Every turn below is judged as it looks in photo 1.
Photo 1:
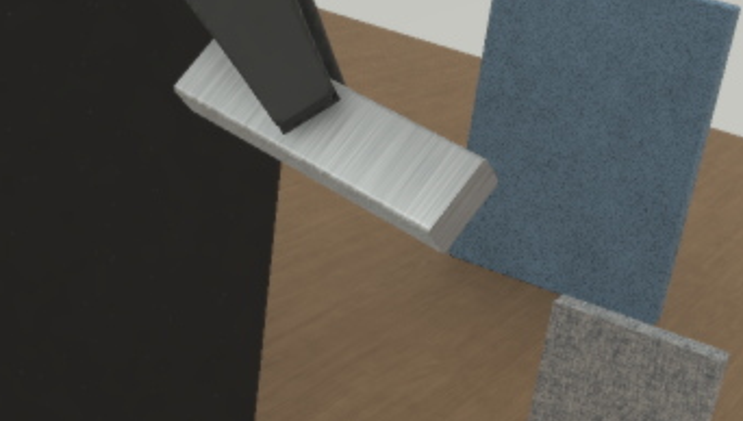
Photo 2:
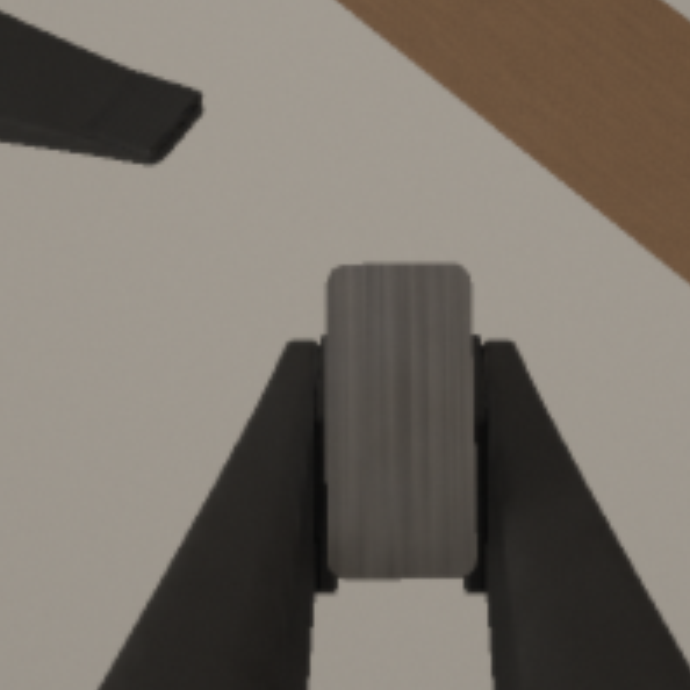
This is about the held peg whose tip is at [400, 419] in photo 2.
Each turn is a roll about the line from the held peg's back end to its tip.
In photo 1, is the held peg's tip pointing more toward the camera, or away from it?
toward
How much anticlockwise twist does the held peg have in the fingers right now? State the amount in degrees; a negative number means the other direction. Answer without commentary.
-1
